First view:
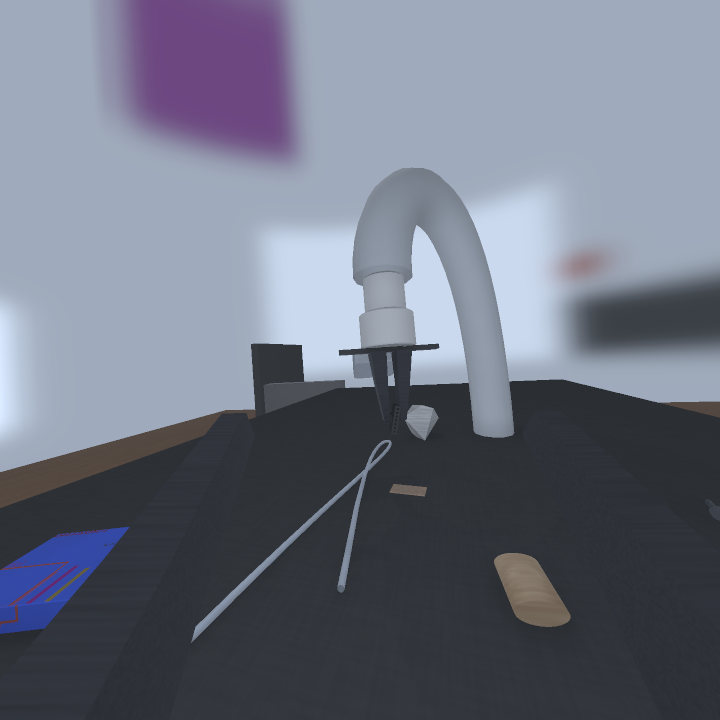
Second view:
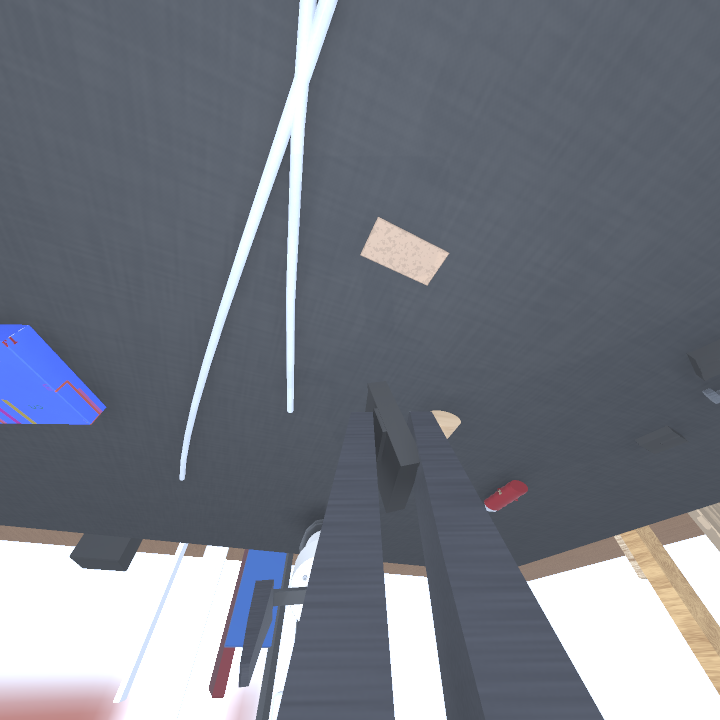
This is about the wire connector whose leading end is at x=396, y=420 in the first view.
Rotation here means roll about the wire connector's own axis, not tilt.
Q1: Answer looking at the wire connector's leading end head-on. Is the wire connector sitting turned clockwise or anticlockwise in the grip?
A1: Clockwise
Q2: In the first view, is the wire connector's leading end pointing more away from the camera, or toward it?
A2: Toward
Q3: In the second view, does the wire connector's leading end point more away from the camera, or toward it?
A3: Away
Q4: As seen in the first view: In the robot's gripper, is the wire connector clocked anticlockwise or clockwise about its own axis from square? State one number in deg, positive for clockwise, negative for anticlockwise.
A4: 14
